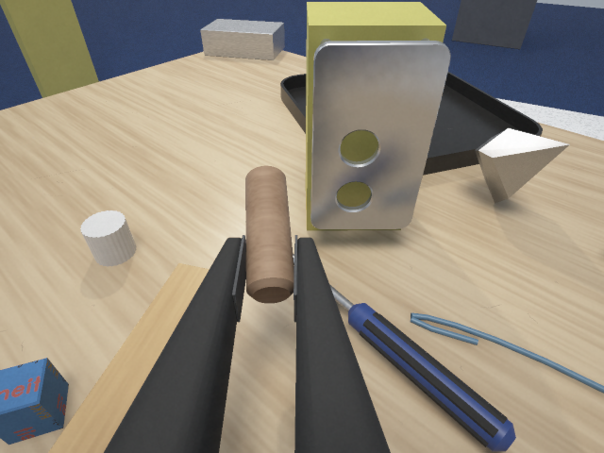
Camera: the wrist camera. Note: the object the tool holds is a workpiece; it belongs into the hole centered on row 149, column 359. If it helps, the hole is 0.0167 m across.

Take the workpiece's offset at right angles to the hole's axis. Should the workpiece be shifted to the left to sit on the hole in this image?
No
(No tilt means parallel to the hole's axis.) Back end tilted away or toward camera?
away
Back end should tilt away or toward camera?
toward
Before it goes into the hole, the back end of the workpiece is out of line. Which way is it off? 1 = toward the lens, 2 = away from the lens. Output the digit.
2
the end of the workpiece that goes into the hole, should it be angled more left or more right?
right
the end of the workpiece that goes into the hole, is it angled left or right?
left
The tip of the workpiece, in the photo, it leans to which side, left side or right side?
left
